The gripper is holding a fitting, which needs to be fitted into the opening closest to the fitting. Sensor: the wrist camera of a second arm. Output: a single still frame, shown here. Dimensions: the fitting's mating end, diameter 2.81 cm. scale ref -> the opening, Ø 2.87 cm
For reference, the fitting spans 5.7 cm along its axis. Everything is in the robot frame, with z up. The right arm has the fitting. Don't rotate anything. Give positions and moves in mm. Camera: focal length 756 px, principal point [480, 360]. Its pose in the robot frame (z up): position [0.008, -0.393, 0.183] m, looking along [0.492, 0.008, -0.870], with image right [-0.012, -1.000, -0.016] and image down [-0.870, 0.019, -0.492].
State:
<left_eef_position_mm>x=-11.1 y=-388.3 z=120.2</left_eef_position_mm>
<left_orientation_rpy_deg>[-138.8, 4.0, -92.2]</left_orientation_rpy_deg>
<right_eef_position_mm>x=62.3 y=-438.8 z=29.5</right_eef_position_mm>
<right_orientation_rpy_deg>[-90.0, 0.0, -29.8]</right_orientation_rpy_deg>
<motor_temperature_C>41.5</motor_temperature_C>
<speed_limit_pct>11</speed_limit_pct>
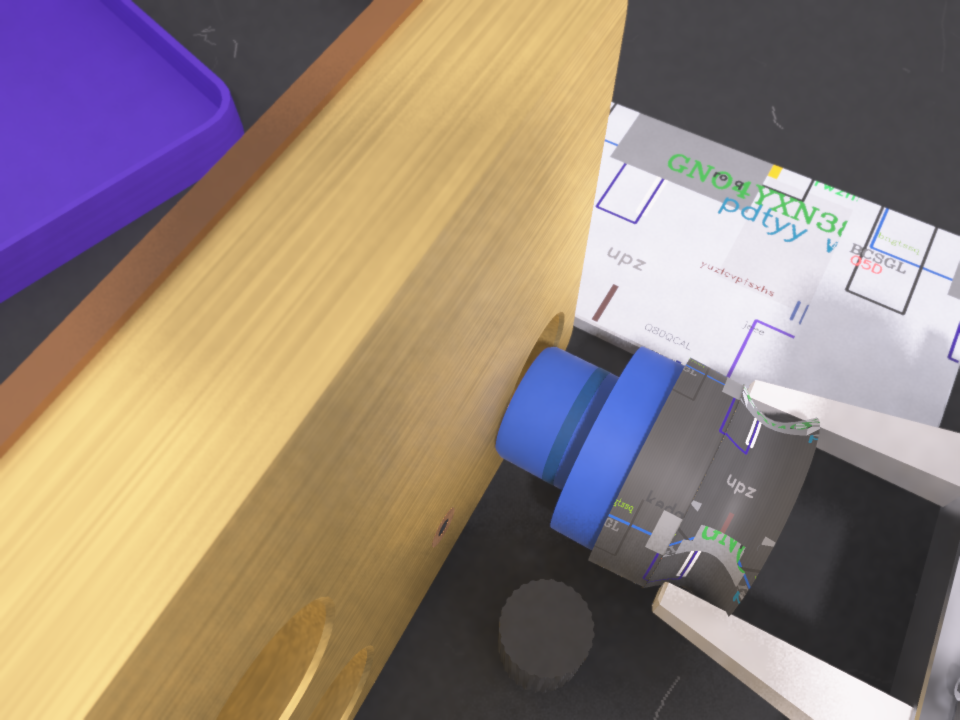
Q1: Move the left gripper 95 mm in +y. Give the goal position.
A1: x=-11.1 y=-293.3 z=120.2

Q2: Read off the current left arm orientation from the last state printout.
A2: [-138.8, 4.0, -92.2]
